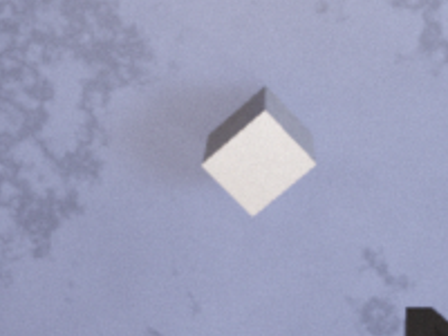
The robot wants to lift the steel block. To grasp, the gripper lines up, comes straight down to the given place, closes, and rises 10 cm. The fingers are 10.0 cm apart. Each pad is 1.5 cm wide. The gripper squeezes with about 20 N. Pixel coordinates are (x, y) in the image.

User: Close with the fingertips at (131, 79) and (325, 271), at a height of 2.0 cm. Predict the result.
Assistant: It's held firmly, and lifts cleanly.
